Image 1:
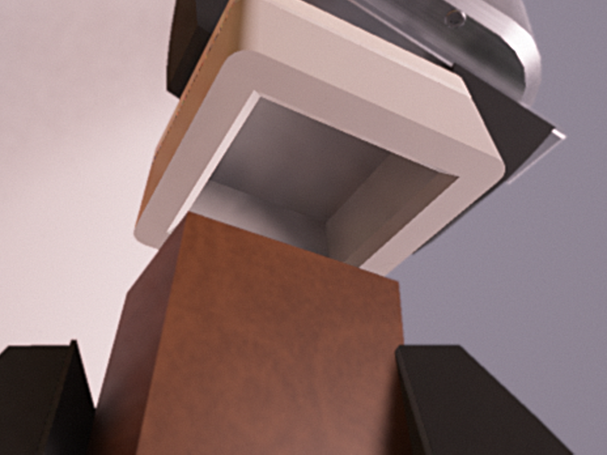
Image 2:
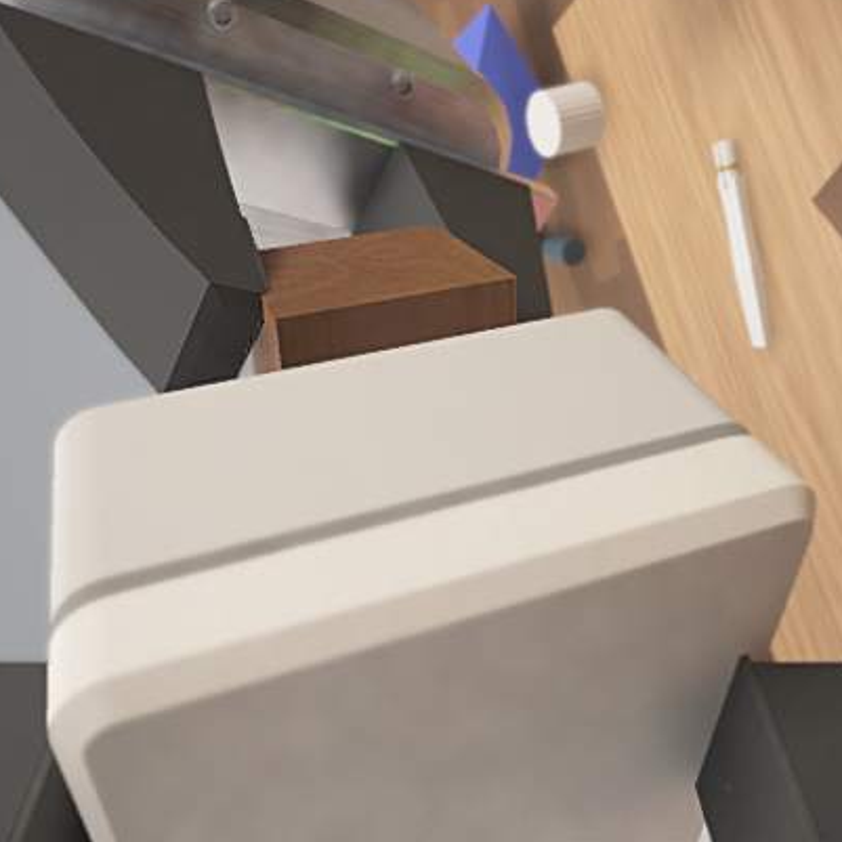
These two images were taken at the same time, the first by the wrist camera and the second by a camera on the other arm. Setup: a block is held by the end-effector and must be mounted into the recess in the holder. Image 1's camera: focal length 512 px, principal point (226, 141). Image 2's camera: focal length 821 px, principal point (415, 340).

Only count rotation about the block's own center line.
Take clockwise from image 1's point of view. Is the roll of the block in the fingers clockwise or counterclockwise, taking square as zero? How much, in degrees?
clockwise, 24°
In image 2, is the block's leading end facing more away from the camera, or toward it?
toward
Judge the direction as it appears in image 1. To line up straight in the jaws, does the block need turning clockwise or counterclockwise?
counterclockwise
